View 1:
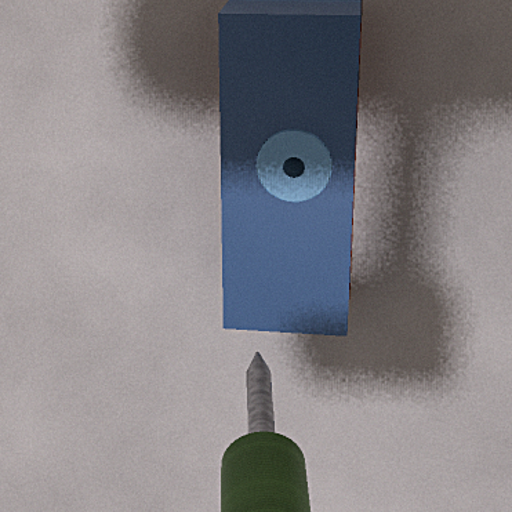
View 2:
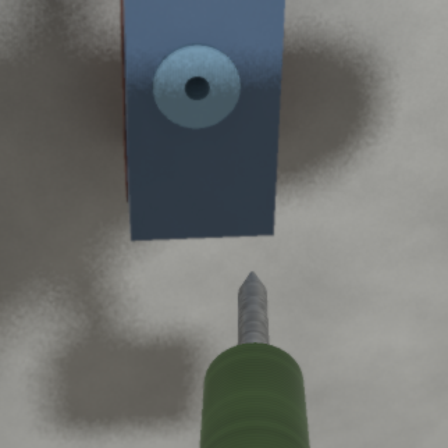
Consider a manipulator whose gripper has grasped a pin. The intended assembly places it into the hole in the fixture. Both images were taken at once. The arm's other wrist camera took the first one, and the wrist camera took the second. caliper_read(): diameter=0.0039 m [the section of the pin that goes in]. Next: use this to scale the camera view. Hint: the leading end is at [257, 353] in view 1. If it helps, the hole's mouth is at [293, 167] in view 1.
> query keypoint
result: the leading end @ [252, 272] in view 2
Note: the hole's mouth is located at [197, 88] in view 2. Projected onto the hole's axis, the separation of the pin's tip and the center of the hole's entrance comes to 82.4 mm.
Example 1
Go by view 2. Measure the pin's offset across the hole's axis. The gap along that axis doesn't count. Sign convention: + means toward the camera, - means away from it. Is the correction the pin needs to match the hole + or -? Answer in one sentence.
The correction is -.
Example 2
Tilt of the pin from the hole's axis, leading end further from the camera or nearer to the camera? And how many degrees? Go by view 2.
4 degrees further
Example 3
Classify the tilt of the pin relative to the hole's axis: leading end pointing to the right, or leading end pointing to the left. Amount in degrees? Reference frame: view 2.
7 degrees right
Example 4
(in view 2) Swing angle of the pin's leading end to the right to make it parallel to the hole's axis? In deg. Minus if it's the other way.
-7
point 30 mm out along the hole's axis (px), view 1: [283, 215]
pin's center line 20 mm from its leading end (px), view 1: [261, 432]
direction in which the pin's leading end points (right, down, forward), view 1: [0.00, -0.39, 0.92]
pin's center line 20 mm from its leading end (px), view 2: [253, 351]
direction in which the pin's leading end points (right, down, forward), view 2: [-0.04, -0.42, 0.91]
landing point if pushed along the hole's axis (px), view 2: [197, 79]
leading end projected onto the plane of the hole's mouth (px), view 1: [293, 174]
